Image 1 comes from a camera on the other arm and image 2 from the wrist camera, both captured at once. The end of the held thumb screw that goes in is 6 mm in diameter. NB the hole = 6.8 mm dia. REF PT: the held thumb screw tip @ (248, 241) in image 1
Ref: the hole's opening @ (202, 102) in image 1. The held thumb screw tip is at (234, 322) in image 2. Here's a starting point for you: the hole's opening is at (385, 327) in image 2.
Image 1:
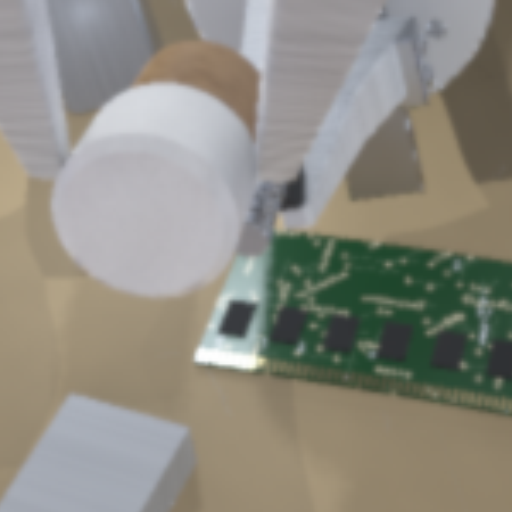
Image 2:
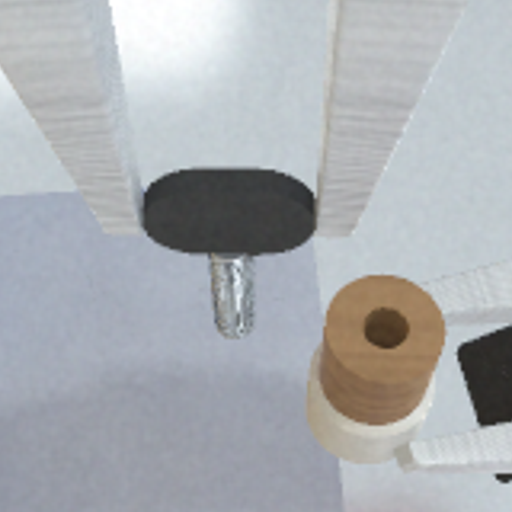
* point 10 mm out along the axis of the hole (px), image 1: (216, 75)
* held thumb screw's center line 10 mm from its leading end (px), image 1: (259, 208)
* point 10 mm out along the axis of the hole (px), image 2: (393, 295)
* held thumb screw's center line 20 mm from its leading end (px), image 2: (231, 254)
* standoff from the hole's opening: 0 mm
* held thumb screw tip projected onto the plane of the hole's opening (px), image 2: (234, 322)
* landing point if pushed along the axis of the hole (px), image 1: (248, 241)

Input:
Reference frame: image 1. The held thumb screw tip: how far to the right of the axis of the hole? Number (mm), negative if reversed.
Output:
+13

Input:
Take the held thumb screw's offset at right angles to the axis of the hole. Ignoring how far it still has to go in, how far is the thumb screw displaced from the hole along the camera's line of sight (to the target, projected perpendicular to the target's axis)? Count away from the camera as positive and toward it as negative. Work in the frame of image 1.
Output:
+18 mm
